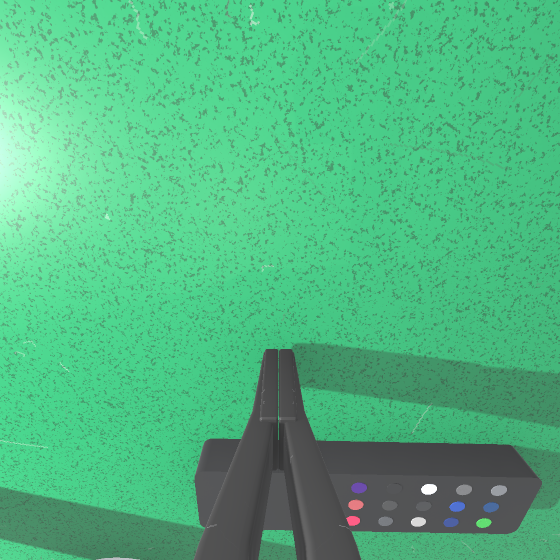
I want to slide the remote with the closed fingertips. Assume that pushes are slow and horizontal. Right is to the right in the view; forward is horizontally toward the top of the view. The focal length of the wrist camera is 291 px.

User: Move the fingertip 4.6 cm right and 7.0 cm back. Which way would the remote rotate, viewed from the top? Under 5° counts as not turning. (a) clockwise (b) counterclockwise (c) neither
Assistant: c
